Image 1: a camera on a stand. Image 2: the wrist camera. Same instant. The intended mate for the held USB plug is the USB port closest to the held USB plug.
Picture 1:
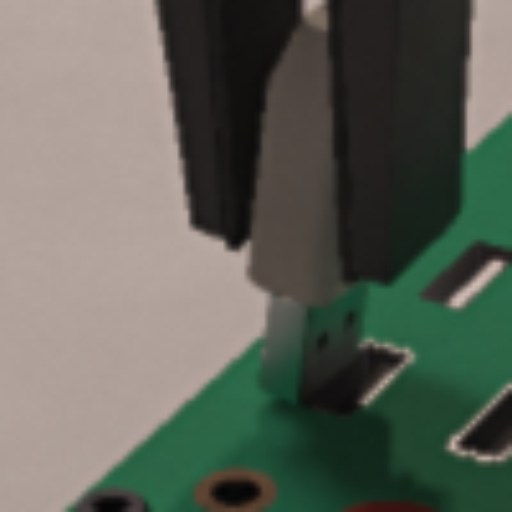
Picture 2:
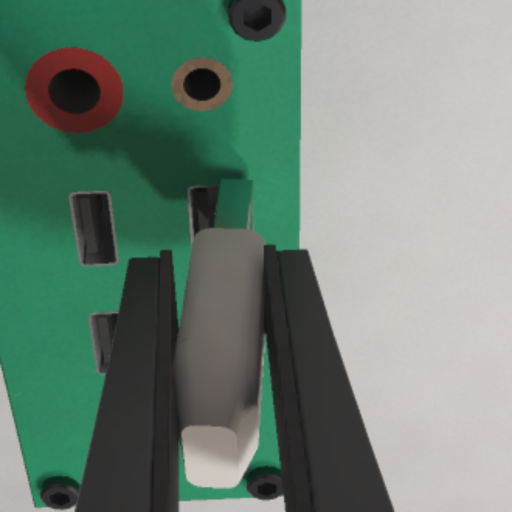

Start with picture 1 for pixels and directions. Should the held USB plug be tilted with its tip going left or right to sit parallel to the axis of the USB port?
Right

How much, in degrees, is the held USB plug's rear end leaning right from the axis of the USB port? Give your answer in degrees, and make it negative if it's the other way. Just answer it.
8

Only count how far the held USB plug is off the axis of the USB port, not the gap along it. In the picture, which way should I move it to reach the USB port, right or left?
right

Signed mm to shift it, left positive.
-4.5 mm

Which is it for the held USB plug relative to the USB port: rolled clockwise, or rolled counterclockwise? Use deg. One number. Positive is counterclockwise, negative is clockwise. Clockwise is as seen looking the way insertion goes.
0
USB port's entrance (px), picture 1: (356, 379)
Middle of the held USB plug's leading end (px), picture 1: (308, 373)
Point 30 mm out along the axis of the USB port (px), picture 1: (346, 97)
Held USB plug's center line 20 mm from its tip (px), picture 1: (332, 189)
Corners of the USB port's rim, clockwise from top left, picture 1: (301, 403), (366, 342), (411, 355), (346, 416)
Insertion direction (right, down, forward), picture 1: [-0.03, 0.78, 0.62]
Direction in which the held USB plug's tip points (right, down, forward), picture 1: [-0.17, 0.77, 0.61]
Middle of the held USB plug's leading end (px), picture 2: (237, 212)
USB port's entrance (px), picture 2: (210, 223)
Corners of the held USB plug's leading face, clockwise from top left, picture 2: (219, 177), (253, 178), (255, 244), (223, 243)
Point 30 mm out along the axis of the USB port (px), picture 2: (217, 389)
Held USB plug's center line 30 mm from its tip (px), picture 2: (218, 391)
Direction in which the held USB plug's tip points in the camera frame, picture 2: [0.11, -0.60, 0.79]
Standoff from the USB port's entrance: 0.8 mm
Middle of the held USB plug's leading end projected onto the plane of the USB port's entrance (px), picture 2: (237, 208)
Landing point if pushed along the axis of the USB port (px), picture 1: (309, 380)

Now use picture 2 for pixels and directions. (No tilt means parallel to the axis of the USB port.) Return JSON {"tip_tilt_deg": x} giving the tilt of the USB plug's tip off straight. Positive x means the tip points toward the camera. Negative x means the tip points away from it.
{"tip_tilt_deg": 4}

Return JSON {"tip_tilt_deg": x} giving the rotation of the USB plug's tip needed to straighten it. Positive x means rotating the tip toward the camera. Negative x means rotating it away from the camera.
{"tip_tilt_deg": -4}
